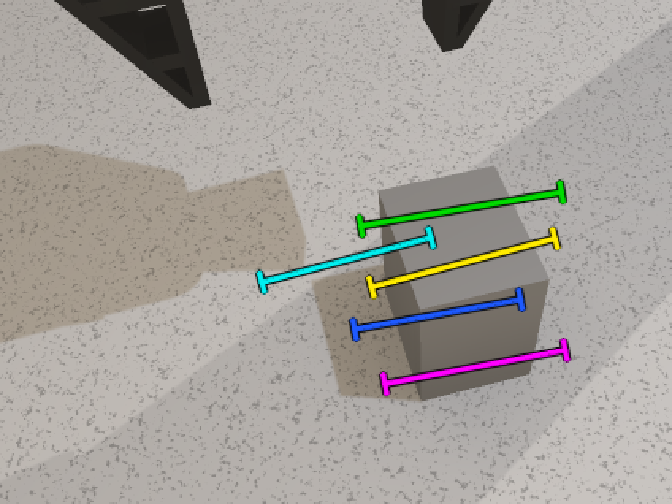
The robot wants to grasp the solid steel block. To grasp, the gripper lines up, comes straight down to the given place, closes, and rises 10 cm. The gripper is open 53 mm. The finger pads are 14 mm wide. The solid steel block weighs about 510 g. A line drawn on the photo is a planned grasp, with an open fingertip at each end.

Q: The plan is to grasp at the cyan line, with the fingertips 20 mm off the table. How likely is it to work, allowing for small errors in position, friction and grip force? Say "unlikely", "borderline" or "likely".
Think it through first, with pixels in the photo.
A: Open fingertips: [261, 282] and [430, 237]
Way in: a finger hits the solid steel block at [439, 192].
Answer: unlikely
